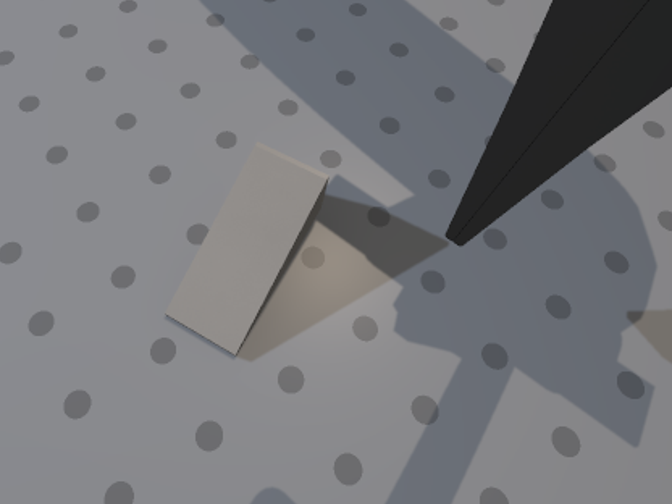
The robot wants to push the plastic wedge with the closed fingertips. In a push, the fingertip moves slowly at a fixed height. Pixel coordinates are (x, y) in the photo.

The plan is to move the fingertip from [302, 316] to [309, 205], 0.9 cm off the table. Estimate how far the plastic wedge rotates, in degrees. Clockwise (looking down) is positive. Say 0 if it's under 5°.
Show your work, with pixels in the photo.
In the photo, it goes mostly up.
The center of mass is at [259, 230].
The push's line passes right of the center of mass.
Pushing up, right of the center of mass, turns it counterclockwise.
Answer: -12
